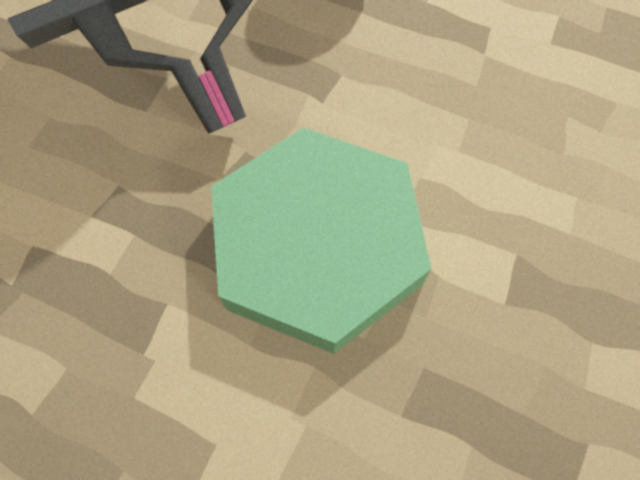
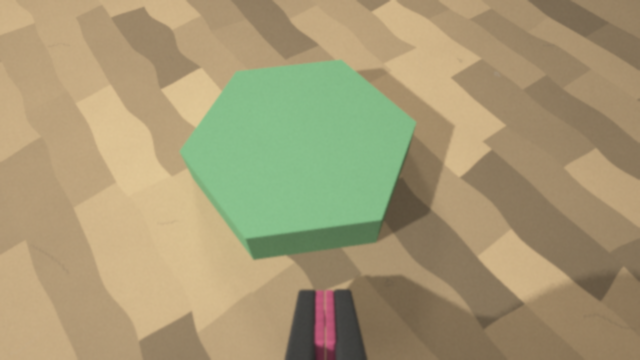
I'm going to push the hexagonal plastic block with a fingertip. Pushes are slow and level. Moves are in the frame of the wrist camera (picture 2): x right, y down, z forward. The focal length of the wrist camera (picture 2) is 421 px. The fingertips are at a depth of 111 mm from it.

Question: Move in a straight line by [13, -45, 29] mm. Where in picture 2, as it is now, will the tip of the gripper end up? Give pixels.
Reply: [363, 145]

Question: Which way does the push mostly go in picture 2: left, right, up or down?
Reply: up

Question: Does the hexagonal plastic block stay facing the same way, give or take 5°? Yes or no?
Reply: No
